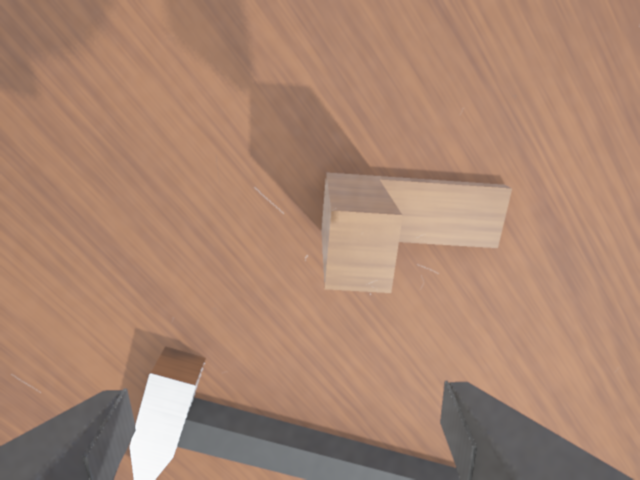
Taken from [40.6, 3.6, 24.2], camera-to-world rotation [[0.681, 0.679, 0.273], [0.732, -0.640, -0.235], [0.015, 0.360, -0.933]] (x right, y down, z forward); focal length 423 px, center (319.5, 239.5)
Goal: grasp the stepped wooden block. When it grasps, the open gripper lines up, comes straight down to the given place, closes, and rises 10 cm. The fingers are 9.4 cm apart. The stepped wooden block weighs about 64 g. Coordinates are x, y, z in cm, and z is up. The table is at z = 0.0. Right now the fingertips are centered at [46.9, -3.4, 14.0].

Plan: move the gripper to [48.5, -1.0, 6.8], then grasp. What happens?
It's held firmly, and lifts cleanly.
